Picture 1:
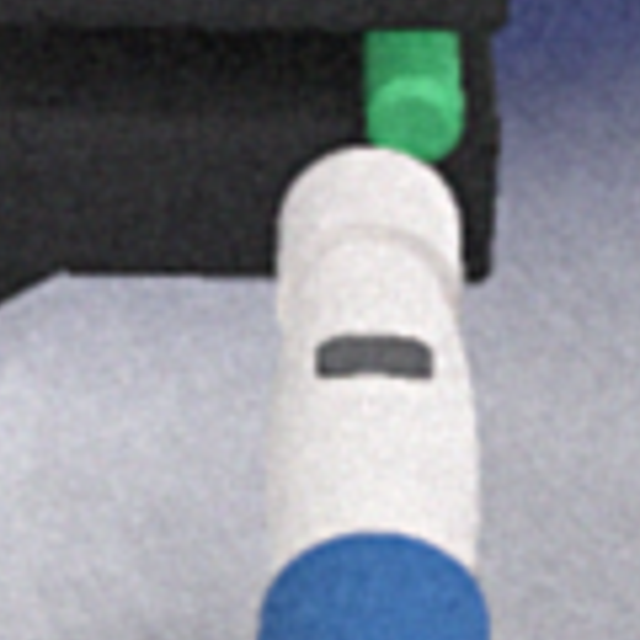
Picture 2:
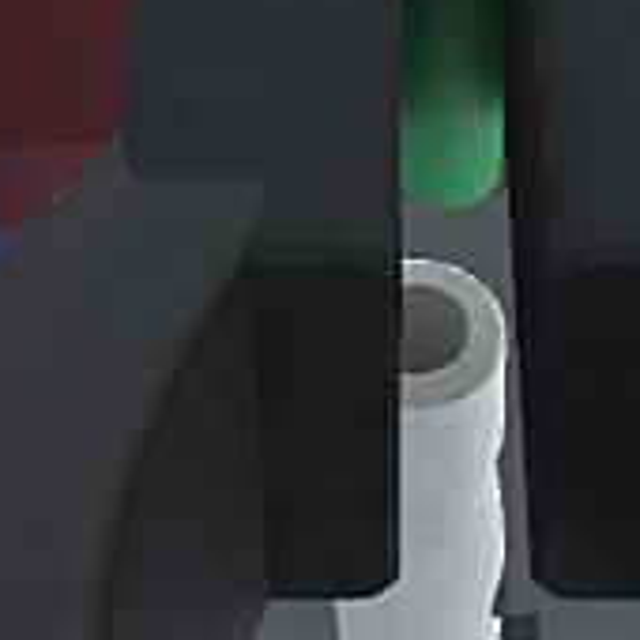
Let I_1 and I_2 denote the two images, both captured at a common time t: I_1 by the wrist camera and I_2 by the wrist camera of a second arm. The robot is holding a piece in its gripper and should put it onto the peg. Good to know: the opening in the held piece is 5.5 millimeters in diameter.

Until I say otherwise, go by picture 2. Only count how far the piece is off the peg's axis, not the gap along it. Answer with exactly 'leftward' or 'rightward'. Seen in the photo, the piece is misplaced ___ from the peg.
leftward

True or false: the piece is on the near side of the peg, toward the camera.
True
